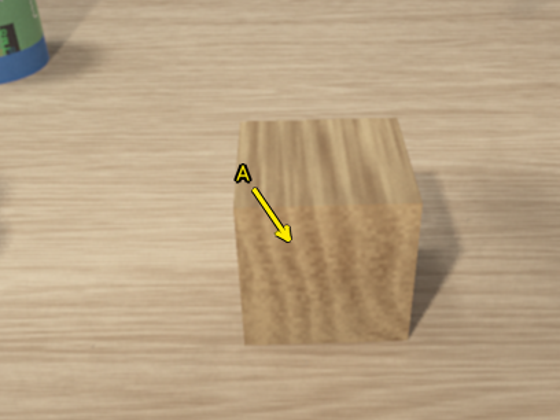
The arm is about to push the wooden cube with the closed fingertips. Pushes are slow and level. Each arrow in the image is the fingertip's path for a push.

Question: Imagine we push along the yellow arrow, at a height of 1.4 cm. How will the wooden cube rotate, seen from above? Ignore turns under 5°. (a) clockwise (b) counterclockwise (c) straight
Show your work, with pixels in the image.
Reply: The push goes from [254, 190] to [288, 239].
In the image, it goes mostly down.
The center of mass is at [322, 229]. Projected to the push's height, it's at [322, 259].
The push's line passes left of the center of mass.
Pushing down, left of the center of mass, turns it counterclockwise.
Answer: b
